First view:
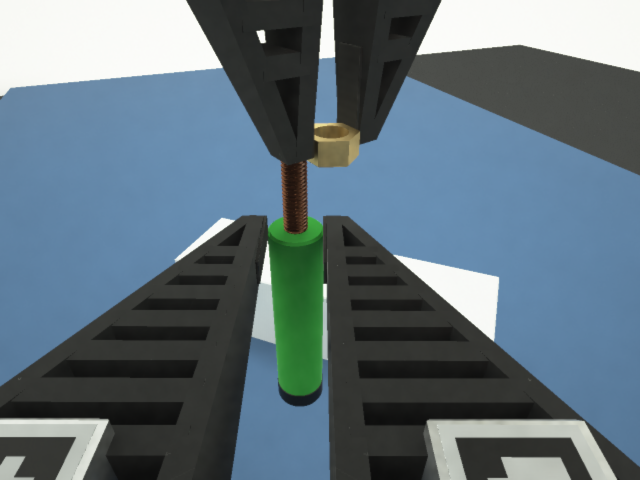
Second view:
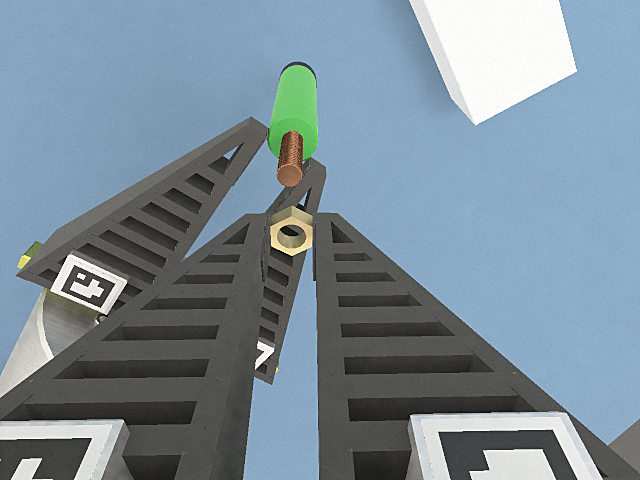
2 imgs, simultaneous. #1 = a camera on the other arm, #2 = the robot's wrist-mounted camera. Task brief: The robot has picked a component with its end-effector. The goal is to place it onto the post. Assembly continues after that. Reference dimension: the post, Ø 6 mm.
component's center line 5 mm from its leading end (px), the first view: (330, 132)
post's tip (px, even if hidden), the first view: (293, 144)
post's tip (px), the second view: (289, 176)
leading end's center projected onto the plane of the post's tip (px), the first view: (330, 163)
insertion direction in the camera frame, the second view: [-0.02, -0.57, 0.82]

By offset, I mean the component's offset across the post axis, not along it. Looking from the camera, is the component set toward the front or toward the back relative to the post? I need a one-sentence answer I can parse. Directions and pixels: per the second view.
It is set toward the back.

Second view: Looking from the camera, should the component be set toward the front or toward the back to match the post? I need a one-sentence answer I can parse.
It should be set toward the front.
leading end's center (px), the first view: (330, 157)
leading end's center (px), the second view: (292, 224)
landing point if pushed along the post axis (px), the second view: (292, 222)
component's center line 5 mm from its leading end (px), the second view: (291, 236)
